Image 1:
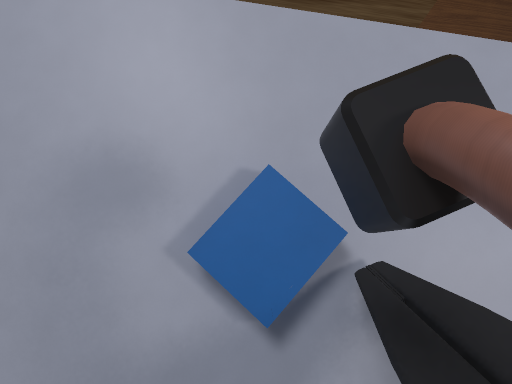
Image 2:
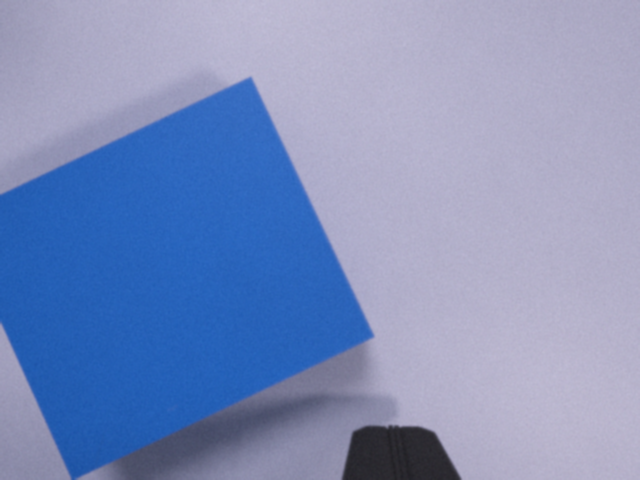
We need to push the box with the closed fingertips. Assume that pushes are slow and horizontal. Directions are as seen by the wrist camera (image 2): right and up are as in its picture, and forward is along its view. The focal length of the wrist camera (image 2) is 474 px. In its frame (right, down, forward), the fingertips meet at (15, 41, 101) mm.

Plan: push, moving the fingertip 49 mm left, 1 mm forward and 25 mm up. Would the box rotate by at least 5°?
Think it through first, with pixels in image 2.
The push goes from (392, 432) to (165, 312).
In image 2, it goes mostly left.
The center of mass is at (179, 274).
The push's line passes below the center of mass.
Pushing left, below the center of mass, turns it clockwise.
Answer: Yes.

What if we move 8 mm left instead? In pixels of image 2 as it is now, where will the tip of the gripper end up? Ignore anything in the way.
(355, 433)

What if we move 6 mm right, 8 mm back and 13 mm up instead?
(429, 382)
